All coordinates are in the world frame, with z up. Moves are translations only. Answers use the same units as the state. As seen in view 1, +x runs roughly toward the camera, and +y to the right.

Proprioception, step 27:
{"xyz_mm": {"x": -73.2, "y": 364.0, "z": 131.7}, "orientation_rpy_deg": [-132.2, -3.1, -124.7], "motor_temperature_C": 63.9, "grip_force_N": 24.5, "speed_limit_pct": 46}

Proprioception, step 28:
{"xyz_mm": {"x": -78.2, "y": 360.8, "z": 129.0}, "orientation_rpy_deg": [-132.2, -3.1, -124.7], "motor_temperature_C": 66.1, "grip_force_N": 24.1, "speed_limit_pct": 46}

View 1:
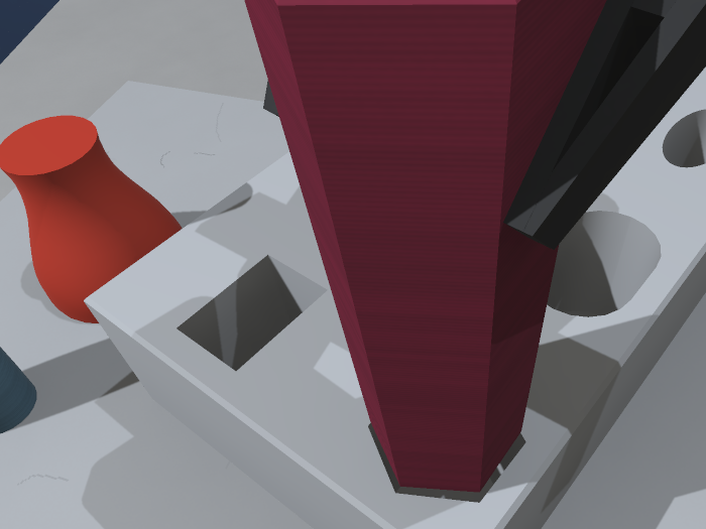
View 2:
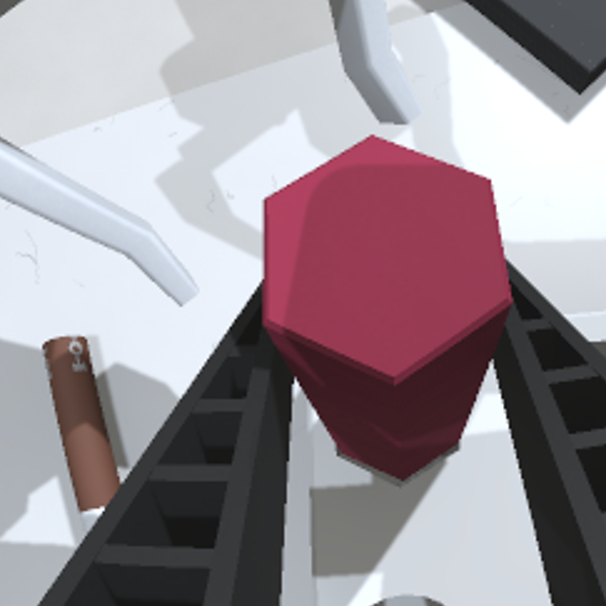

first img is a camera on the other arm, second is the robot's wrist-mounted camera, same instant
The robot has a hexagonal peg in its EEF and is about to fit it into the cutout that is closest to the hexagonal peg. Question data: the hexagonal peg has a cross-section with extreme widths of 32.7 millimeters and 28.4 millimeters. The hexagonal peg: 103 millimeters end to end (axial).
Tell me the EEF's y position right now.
360.8
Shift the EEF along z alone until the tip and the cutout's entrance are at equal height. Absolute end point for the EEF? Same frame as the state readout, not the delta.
{"x": -78.2, "y": 360.8, "z": 125.9}
